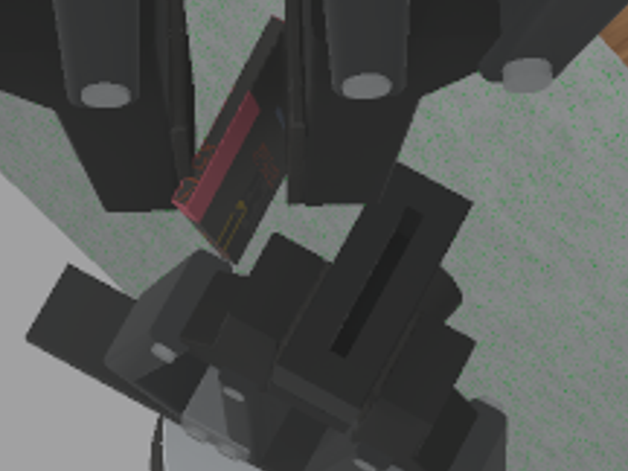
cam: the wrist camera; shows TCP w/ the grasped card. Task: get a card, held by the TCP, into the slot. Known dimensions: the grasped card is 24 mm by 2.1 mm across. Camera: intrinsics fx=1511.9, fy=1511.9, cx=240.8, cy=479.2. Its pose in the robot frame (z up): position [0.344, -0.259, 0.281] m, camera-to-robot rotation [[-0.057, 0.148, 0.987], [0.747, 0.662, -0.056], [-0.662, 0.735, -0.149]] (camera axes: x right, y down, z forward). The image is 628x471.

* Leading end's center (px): (273, 183)
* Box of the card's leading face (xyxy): [223, 101, 322, 266]
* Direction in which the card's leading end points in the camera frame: [0.18, 0.07, 0.98]
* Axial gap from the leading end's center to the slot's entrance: 20.0 mm
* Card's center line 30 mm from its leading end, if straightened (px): (289, 99)
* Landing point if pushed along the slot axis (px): (264, 227)
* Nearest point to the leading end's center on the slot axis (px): (395, 243)
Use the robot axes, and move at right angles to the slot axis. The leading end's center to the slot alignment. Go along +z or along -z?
-z
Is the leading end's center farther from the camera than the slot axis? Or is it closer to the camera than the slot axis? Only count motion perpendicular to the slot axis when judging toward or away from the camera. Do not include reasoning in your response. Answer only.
Farther
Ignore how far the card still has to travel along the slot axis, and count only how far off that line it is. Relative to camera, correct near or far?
Near
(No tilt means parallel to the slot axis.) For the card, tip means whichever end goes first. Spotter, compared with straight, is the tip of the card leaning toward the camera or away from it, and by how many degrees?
Away from the camera, 7.4°
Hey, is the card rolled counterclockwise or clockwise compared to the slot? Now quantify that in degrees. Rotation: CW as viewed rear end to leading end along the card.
Clockwise, 0.5°
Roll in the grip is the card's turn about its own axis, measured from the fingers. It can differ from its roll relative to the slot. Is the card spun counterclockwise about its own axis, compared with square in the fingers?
No
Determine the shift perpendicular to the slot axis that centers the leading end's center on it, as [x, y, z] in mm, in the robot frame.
[-0.1, 17.6, -4.9]
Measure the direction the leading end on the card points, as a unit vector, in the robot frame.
[0.97, 0.12, -0.22]
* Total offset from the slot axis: 18.3 mm
